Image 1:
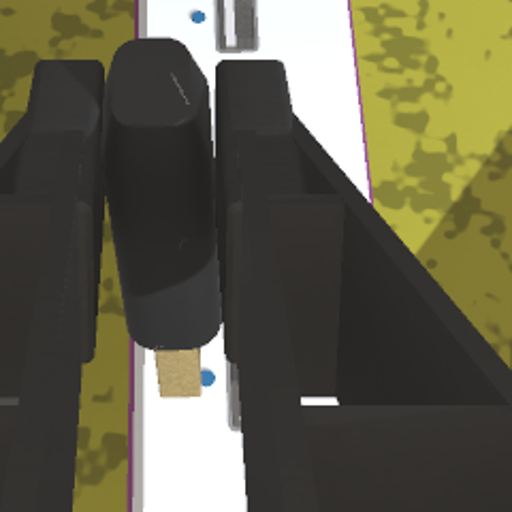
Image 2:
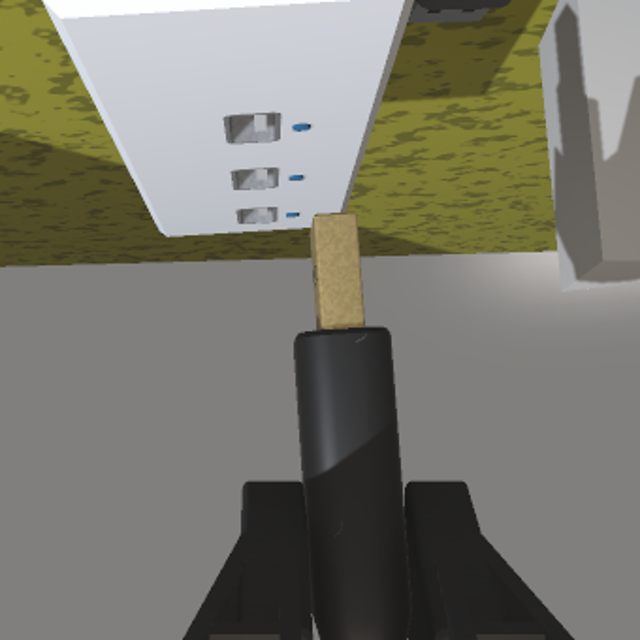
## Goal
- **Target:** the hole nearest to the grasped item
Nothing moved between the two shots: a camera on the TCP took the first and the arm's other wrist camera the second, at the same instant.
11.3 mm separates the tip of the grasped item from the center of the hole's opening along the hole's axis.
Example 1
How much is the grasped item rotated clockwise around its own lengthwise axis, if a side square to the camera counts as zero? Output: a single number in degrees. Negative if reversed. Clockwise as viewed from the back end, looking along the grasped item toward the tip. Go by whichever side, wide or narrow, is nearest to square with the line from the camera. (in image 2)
3
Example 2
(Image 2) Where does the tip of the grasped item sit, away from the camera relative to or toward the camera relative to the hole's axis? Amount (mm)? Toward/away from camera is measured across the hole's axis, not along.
Toward, 2 mm
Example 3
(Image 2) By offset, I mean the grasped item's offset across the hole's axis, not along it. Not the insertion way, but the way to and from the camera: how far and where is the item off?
2 mm too close to the camera
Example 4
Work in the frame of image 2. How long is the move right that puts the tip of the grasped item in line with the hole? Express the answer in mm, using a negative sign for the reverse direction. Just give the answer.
-8
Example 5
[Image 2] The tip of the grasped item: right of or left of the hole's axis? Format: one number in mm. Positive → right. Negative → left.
8
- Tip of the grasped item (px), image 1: [180, 349]
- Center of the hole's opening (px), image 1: [252, 377]
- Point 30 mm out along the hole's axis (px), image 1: [246, 233]
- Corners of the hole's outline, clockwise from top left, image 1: [229, 330], [271, 329], [276, 426], [232, 428]
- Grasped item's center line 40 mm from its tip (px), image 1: [156, 127]
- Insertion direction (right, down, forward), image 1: [0.06, 0.68, 0.73]
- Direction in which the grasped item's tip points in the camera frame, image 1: [0.06, 0.68, 0.73]
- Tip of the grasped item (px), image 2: [332, 222]
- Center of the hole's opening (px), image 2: [252, 128]
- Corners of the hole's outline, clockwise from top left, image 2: [228, 116], [276, 113], [275, 140], [231, 142]
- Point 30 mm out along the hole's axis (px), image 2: [270, 402]
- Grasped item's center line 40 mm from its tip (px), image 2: [359, 604]
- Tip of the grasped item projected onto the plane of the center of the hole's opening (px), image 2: [324, 118]
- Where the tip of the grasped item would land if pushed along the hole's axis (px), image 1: [185, 398]
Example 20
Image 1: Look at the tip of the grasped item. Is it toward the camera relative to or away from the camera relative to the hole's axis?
Toward
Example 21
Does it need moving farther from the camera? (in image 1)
Yes.
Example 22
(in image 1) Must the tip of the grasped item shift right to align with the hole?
Yes
